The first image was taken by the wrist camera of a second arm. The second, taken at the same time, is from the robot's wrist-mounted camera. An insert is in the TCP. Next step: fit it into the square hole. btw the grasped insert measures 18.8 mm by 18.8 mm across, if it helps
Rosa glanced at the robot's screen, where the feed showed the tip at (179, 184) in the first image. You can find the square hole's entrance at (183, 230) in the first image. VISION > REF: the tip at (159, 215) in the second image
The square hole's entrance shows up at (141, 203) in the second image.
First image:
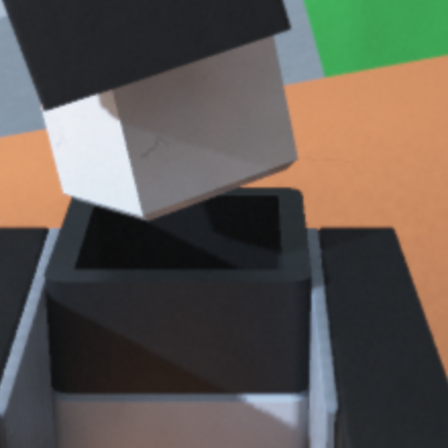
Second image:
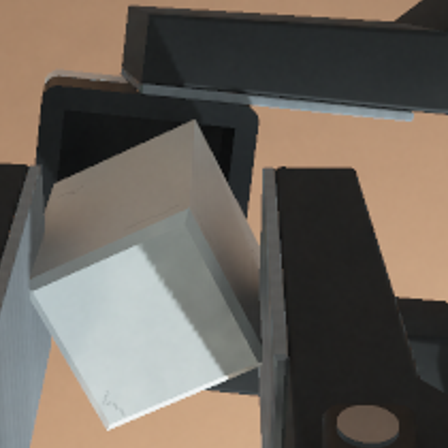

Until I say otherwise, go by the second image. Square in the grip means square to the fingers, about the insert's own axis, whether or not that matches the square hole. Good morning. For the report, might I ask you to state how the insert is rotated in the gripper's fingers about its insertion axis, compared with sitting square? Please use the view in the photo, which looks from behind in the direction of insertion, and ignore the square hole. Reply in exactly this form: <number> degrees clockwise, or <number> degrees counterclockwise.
26 degrees counterclockwise
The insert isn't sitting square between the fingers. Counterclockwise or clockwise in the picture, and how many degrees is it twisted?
Counterclockwise, 26°
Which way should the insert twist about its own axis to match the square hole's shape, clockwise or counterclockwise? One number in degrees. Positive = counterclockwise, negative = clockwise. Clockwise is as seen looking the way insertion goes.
-33
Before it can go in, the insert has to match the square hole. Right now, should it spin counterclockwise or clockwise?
clockwise
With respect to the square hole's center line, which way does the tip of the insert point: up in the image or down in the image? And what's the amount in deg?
11 degrees up
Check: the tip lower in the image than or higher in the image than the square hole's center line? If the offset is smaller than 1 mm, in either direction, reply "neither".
neither
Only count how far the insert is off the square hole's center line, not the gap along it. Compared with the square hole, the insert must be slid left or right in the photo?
Left
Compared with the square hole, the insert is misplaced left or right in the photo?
Right
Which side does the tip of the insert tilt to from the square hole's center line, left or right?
right
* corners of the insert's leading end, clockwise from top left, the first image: (77, 199), (206, 154), (287, 169), (148, 220)
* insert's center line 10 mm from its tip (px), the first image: (159, 94)
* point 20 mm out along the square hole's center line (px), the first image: (179, 52)
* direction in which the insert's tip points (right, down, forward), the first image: [0.20, 0.94, 0.28]
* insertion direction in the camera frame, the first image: [0.00, 0.93, 0.37]
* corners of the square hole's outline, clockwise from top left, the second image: (64, 109), (235, 127), (214, 293), (47, 277)
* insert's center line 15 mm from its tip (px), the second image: (153, 266)
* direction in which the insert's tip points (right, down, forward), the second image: [0.01, -0.36, 0.93]
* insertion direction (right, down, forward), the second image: [-0.11, -0.17, 0.98]
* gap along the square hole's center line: 6.0 mm
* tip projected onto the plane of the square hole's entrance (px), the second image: (156, 205)
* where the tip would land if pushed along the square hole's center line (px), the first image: (180, 237)
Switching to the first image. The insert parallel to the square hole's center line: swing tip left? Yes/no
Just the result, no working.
yes
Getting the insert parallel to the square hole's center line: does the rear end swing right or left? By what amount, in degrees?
11 degrees right
